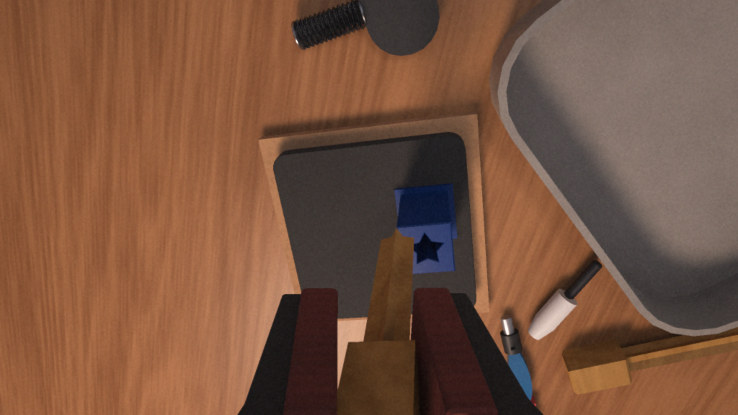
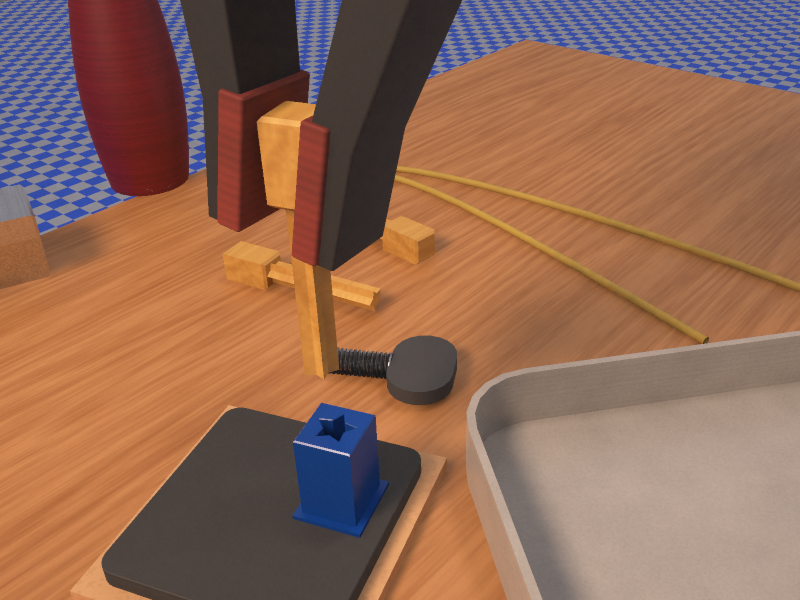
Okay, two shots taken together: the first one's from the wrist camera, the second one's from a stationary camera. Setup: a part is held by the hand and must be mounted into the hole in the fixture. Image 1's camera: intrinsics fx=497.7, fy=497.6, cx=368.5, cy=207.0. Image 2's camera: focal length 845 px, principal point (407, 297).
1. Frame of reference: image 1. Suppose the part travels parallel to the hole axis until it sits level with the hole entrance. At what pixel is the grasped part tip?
(399, 226)
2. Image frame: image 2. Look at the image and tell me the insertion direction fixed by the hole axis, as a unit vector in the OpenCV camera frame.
[0.03, 0.84, 0.54]
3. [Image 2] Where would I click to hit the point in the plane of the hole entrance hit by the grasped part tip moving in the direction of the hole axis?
(324, 401)
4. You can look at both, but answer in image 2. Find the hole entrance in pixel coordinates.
(334, 427)
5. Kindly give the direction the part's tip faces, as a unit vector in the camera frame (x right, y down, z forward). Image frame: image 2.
[0.03, 0.84, 0.54]
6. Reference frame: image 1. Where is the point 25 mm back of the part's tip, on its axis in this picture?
(392, 291)
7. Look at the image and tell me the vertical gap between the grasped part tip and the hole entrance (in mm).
11.4
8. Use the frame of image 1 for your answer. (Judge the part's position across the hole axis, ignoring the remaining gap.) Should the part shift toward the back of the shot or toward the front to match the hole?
Toward the back
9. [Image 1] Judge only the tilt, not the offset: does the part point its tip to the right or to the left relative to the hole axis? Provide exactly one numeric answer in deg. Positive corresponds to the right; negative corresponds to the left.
0
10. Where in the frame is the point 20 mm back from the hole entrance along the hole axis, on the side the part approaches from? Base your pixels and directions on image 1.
(426, 284)
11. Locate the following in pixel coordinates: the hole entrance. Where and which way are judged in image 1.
(426, 249)
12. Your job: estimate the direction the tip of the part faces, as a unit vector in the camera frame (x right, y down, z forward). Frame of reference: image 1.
[0.10, -0.40, 0.91]
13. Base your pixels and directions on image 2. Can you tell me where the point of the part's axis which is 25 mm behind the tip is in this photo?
(313, 290)
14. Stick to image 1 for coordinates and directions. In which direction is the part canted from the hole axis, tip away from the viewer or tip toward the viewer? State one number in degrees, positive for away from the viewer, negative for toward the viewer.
0
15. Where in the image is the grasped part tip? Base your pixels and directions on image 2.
(321, 369)
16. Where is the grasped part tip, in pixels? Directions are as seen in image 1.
(398, 243)
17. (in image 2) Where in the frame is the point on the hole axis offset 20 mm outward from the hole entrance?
(329, 367)
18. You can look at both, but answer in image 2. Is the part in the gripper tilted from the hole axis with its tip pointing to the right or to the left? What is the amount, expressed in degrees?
0°
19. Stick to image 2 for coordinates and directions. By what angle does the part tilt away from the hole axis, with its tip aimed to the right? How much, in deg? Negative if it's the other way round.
0
